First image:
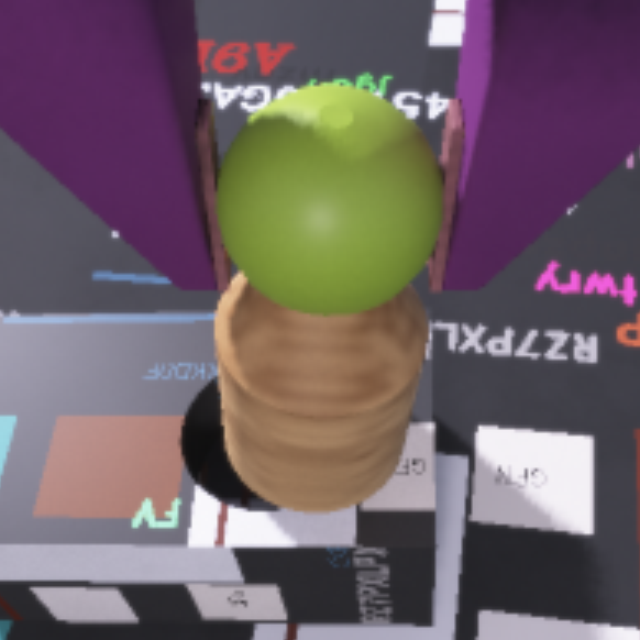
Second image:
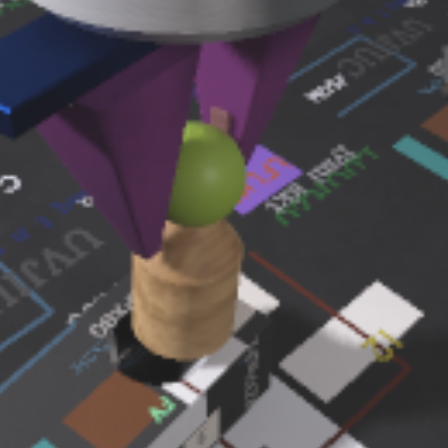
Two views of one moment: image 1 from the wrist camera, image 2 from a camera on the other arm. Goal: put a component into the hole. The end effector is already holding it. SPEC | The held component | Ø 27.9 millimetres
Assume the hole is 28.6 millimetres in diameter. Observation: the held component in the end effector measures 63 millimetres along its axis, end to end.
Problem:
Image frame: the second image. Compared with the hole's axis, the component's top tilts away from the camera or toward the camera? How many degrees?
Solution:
Away, 4°

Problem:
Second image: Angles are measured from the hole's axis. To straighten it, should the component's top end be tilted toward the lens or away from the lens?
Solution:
Toward the lens, 4 degrees.

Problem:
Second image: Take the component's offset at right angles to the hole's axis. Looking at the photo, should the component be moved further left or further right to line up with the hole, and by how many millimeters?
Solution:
Further left, 6.8 mm

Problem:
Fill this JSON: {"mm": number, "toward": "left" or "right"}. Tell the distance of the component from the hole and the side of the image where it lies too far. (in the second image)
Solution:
{"mm": 6.8, "toward": "right"}

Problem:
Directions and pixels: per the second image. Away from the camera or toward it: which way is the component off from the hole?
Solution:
away

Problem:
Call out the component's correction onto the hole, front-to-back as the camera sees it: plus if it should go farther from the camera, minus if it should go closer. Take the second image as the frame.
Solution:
-4.1 mm

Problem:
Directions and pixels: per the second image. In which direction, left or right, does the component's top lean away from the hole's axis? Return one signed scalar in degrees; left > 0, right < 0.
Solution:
-6

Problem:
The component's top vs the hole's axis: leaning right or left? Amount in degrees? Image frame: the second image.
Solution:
Right, 6°
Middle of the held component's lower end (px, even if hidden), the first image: [315, 431]
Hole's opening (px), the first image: [269, 430]
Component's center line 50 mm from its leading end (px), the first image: [329, 208]
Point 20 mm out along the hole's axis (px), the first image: [251, 357]
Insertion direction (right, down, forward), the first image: [0.07, 0.58, 0.81]
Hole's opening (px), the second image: [159, 342]
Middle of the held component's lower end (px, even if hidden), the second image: [182, 322]
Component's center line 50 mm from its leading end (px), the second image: [193, 177]
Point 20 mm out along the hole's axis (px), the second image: [154, 295]
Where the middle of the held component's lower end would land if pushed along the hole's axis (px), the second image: [183, 329]
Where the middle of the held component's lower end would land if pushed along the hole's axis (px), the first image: [316, 440]

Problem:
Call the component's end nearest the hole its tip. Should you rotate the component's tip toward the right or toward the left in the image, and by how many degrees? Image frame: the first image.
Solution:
Toward the right, 6°

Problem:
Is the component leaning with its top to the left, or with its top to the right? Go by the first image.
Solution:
Top to the right
